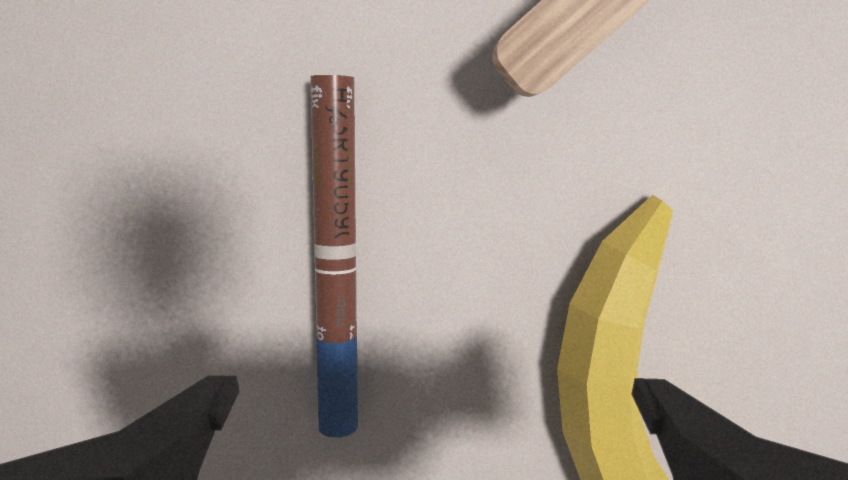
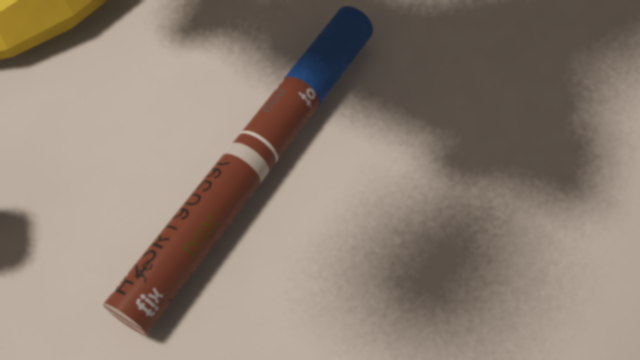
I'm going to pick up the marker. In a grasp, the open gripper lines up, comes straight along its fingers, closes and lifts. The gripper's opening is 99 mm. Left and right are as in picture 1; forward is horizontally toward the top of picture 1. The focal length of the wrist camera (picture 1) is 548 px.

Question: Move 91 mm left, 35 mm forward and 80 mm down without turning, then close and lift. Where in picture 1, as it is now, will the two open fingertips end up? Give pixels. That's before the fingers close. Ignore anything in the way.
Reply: [73, 205] and [328, 205]

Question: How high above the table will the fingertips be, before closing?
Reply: 8 mm

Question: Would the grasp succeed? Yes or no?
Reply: No
